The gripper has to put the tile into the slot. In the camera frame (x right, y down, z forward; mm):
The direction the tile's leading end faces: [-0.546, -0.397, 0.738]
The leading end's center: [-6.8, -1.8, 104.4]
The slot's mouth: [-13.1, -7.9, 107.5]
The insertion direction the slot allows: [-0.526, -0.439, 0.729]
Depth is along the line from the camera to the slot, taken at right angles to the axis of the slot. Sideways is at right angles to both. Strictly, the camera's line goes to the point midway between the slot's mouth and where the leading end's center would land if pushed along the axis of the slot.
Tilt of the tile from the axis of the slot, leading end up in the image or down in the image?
Down
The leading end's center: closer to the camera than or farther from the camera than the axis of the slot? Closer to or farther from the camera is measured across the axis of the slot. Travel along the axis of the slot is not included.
Farther
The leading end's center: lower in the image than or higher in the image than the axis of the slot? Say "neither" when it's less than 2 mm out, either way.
neither
